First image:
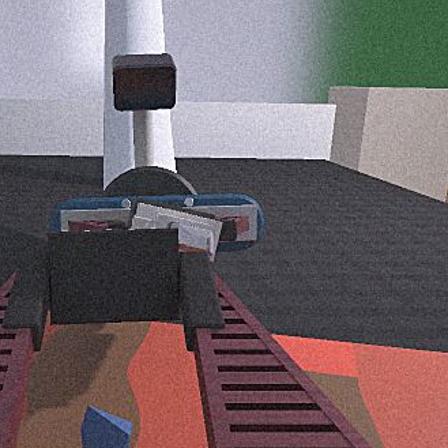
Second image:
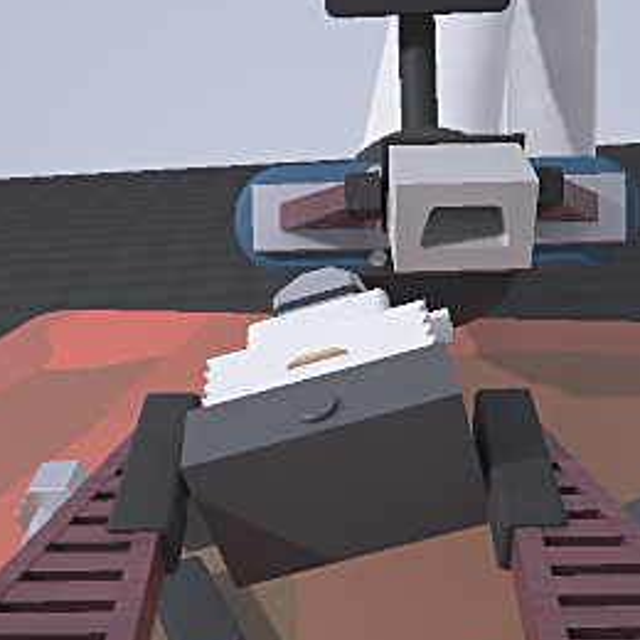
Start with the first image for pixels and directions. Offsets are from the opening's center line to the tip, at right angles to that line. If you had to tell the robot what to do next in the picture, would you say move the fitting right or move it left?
I'd say move it left.
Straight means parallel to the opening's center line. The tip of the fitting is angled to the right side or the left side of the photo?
It is angled to the right side.
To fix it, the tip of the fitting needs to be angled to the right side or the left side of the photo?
It needs to be angled to the left side.
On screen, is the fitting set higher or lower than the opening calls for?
higher
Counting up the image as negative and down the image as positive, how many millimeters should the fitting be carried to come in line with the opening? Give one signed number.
+4 mm
